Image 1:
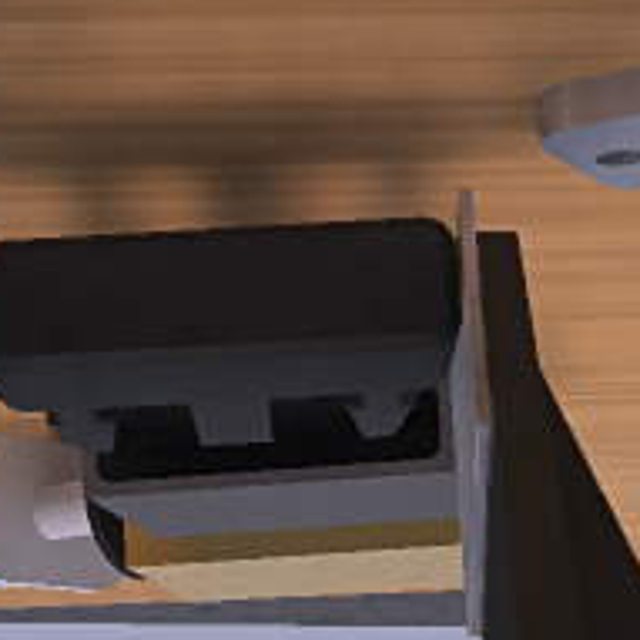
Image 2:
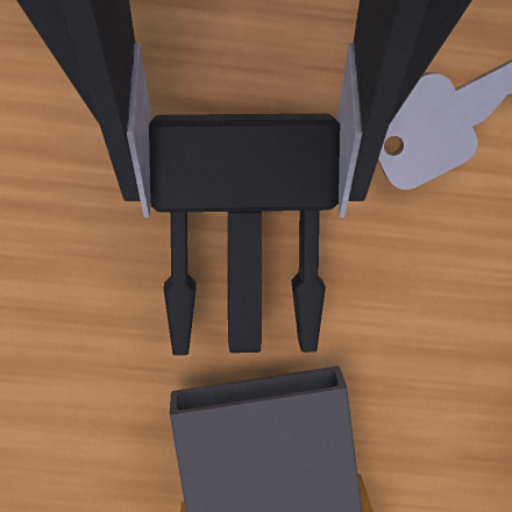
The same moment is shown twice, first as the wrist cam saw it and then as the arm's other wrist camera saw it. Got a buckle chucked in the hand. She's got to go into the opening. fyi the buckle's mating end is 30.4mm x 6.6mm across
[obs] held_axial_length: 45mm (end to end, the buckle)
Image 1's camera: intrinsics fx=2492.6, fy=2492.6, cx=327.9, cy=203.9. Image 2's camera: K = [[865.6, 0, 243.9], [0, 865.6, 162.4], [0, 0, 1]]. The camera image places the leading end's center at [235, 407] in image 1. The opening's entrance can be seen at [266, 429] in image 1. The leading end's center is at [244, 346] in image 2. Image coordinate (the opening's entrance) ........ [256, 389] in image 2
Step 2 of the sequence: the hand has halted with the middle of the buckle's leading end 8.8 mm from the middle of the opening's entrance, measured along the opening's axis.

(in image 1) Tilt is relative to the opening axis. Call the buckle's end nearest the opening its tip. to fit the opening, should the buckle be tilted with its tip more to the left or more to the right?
right
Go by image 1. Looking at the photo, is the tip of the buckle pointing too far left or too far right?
It's pointing too far left.
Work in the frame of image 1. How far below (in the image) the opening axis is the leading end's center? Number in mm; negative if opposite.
-0.6
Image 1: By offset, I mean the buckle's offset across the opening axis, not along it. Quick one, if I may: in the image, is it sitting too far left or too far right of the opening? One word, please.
left
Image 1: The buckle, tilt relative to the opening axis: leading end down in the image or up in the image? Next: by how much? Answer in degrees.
Down, 0.3°
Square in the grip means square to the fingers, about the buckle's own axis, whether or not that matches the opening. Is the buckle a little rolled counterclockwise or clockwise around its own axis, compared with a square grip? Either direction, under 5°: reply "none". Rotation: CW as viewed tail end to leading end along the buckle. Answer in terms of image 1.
none
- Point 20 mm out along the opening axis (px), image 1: [226, 389]
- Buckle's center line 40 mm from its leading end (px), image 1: [215, 306]
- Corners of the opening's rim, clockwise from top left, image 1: [94, 401], [437, 375], [442, 458], [96, 483]
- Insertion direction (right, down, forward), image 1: [0.14, 0.25, 0.96]
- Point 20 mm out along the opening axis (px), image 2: [242, 292]
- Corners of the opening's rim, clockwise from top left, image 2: [177, 393], [333, 369], [339, 386], [176, 410]
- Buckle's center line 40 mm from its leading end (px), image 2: [244, 141]
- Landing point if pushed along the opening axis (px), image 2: [250, 389]
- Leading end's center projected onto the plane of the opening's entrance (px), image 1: [252, 423]
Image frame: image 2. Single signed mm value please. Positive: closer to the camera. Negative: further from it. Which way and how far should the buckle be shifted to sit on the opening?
0.6
